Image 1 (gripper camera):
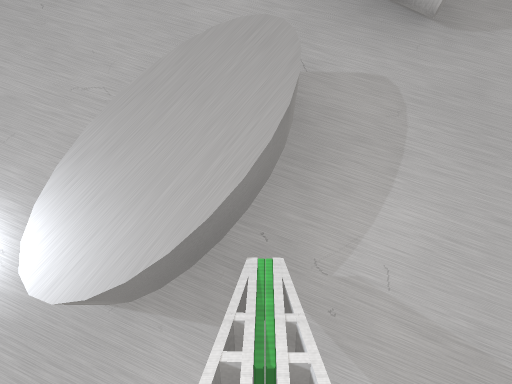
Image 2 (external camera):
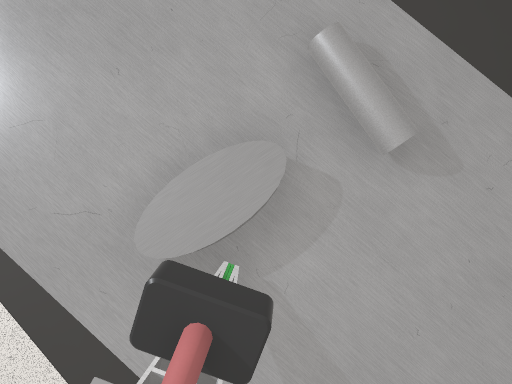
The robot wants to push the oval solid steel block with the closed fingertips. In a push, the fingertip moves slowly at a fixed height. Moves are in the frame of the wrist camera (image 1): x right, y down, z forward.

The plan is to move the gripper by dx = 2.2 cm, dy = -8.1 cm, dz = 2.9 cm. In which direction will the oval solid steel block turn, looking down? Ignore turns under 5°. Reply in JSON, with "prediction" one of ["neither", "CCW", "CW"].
{"prediction": "neither"}
